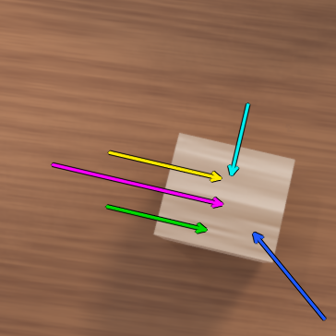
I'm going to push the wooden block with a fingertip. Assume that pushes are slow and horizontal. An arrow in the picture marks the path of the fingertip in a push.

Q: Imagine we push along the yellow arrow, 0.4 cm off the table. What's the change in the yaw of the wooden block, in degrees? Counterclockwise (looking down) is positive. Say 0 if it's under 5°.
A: -36
